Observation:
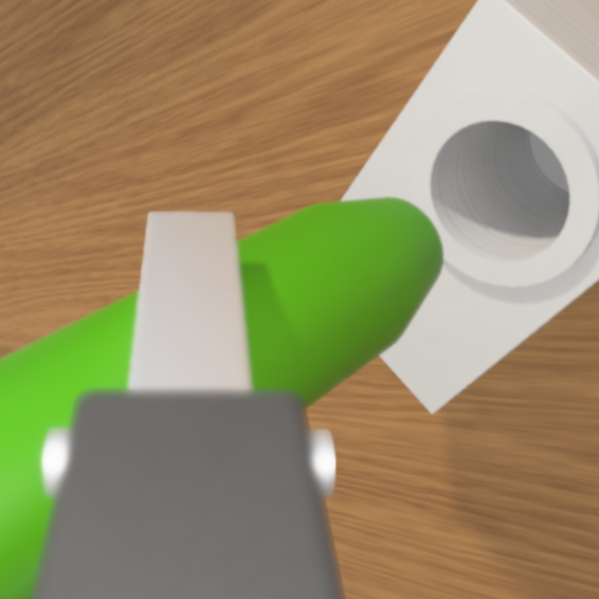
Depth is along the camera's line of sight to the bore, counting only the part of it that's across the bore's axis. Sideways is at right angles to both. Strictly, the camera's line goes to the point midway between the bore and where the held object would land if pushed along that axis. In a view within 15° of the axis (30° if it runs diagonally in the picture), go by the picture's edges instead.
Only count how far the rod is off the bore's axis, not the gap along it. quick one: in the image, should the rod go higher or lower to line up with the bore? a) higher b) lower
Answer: b

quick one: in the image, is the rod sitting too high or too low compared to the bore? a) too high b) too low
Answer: a
